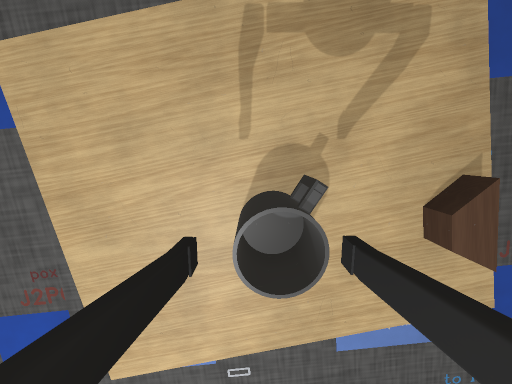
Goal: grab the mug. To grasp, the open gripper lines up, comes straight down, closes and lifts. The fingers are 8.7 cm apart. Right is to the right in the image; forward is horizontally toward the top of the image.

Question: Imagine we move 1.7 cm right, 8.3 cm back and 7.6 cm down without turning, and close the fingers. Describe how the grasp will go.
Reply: The fingers miss it, and close on air.

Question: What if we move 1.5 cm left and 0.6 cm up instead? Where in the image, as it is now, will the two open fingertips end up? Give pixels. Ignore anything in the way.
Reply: (168, 255) and (320, 254)

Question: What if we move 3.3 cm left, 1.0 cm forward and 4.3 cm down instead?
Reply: (167, 215) and (278, 214)
